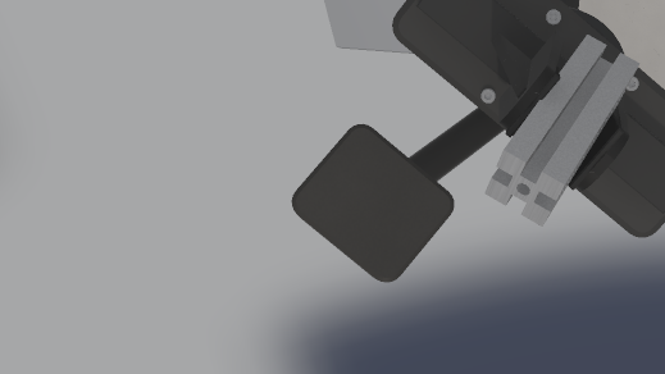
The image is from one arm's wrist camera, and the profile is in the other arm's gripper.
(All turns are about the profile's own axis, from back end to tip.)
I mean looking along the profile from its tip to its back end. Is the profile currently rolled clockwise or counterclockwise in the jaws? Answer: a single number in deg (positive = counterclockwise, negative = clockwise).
14.2
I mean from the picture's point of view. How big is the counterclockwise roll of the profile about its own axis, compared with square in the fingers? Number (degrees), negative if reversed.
14.2
